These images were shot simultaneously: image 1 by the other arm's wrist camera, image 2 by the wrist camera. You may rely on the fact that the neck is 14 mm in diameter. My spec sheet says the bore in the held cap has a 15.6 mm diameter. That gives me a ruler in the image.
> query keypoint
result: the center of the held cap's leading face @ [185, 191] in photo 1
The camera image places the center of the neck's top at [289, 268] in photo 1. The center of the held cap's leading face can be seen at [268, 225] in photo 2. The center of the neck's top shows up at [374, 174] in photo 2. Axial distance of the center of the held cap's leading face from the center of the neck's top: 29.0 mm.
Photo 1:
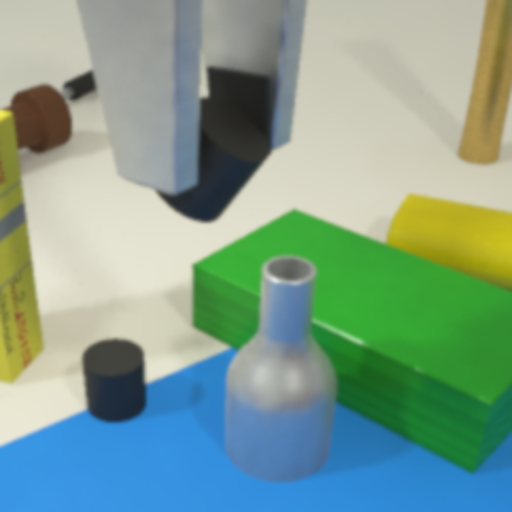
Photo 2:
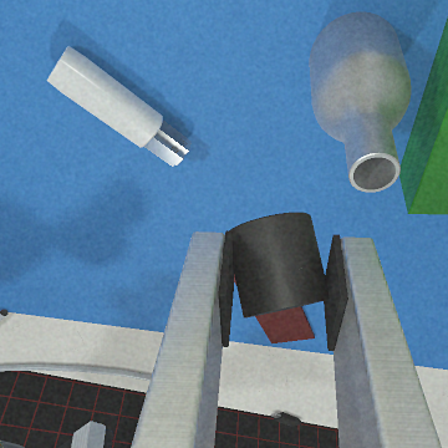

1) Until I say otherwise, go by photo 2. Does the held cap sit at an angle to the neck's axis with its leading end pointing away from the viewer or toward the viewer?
toward

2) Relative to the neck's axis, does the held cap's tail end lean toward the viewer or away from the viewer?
away

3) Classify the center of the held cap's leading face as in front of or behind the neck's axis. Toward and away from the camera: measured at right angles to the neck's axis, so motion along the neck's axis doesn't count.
in front

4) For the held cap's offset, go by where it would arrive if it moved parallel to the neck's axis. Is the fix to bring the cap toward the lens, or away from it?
Away from the lens, 14.4 mm.

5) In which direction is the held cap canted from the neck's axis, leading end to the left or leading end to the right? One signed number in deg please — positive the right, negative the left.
-8

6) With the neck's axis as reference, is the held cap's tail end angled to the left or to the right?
right
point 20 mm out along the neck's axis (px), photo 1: [294, 198]
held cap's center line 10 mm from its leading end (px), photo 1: [209, 159]
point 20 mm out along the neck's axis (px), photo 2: [384, 227]
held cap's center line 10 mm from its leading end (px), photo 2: [278, 269]
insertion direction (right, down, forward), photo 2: [0.03, -0.81, 0.59]
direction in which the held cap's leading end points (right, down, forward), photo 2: [-0.21, -0.97, 0.09]
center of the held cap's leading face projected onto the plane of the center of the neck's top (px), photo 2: [270, 143]
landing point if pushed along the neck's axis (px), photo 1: [186, 300]
